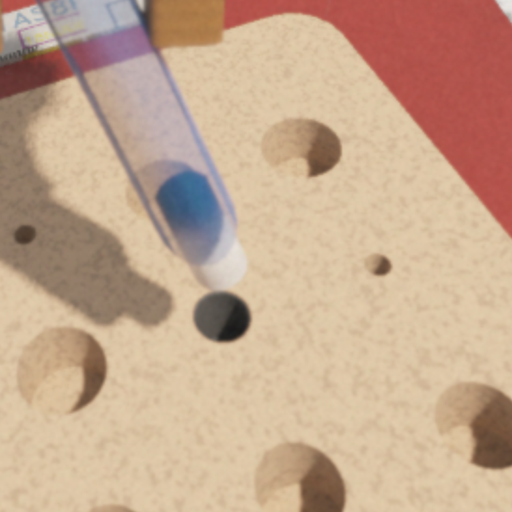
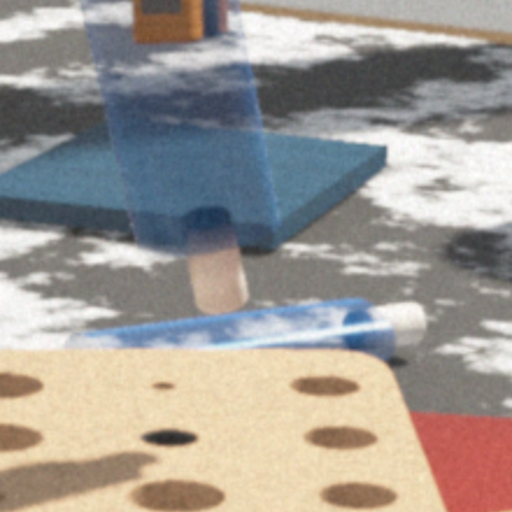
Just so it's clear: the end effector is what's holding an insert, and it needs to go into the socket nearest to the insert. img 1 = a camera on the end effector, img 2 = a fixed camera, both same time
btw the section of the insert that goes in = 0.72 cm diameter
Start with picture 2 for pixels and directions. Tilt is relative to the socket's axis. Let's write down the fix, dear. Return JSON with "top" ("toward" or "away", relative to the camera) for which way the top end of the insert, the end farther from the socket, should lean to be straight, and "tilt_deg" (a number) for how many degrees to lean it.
{"top": "away", "tilt_deg": 12}
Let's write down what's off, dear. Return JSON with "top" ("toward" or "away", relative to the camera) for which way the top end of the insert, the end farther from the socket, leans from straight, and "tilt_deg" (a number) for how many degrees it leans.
{"top": "toward", "tilt_deg": 12}
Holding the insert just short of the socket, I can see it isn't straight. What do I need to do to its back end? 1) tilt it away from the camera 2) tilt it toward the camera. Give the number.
1
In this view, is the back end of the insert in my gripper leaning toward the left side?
Yes
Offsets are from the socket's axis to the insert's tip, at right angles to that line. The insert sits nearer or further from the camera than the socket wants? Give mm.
Nearer, 0.6 mm.
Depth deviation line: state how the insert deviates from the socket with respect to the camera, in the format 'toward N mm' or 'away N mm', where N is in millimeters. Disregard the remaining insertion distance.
toward 0.6 mm
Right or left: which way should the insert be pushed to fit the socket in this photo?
It should be pushed to the left.
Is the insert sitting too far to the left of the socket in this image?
No
